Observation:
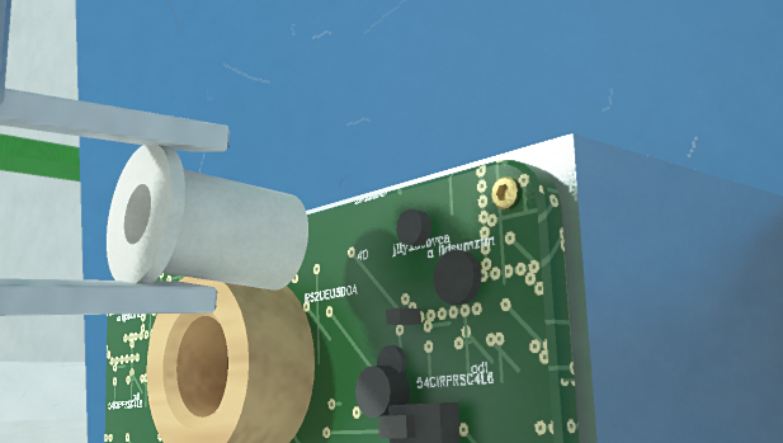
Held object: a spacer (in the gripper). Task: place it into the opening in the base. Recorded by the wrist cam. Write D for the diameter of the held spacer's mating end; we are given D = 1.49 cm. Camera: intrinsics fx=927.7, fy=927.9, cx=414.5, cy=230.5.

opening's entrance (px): (194, 366)
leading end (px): (280, 241)
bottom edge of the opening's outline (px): (190, 417)
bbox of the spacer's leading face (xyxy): [255, 194, 308, 290]
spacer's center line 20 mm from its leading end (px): (158, 218)
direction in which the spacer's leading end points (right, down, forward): [0.76, 0.17, 0.63]

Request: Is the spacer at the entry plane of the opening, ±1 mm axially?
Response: yes
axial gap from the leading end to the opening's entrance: 1.0 mm
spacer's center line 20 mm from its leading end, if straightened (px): (163, 228)
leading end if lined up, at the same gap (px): (189, 366)
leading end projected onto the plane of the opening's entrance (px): (285, 242)

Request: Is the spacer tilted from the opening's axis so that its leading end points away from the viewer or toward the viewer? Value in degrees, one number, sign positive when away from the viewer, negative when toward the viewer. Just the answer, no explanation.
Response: -5

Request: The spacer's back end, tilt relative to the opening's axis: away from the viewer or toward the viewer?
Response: away

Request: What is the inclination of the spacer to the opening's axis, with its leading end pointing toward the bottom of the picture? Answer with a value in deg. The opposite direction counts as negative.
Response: +4

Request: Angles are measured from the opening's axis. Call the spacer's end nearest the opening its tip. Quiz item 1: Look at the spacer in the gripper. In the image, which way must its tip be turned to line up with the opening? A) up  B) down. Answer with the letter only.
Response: A

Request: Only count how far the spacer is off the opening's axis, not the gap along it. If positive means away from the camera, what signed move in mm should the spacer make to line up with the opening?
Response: +23.5 mm

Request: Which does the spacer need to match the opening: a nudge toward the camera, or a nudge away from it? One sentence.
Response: It needs a nudge away from the camera.
